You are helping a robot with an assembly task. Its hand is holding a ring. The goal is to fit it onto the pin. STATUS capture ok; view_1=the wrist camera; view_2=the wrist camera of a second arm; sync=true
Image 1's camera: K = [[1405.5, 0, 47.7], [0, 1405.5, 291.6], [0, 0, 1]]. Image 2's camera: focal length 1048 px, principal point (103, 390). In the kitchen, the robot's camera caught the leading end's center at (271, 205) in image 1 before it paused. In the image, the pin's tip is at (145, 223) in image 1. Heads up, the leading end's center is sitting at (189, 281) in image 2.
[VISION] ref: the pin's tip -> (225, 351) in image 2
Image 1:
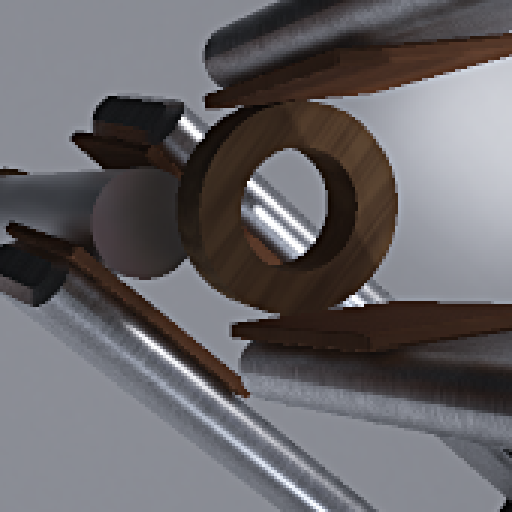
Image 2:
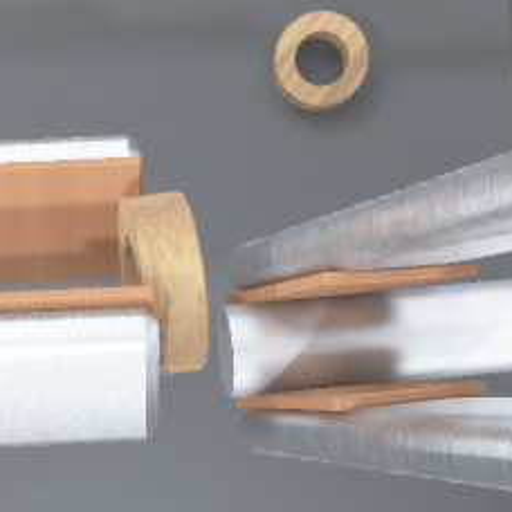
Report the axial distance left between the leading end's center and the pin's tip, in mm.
4.9 mm
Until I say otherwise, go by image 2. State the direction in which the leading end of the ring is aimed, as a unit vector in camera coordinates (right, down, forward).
[0.99, -0.14, 0.08]
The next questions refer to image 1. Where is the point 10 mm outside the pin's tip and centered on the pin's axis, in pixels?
(178, 225)
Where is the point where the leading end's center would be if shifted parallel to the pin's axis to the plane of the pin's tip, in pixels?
(252, 205)
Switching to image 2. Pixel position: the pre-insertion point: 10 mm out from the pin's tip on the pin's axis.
(146, 358)
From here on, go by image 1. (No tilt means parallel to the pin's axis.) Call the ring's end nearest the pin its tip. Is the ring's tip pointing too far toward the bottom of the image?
No
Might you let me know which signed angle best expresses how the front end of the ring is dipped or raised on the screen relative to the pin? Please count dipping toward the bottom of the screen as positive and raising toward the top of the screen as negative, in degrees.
-3°
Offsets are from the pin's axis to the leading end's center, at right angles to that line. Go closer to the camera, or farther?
Closer.
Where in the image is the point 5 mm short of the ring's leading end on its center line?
(292, 208)
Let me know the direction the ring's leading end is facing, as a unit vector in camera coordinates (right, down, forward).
[-0.26, -0.13, 0.96]
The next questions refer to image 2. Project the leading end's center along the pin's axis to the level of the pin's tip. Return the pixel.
(230, 277)
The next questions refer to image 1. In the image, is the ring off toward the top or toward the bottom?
Top
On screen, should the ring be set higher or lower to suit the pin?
lower
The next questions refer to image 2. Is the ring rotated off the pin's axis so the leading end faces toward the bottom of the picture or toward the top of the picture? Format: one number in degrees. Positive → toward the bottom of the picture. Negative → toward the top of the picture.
-3
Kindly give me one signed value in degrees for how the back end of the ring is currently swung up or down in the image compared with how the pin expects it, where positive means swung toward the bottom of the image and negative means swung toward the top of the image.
+3°
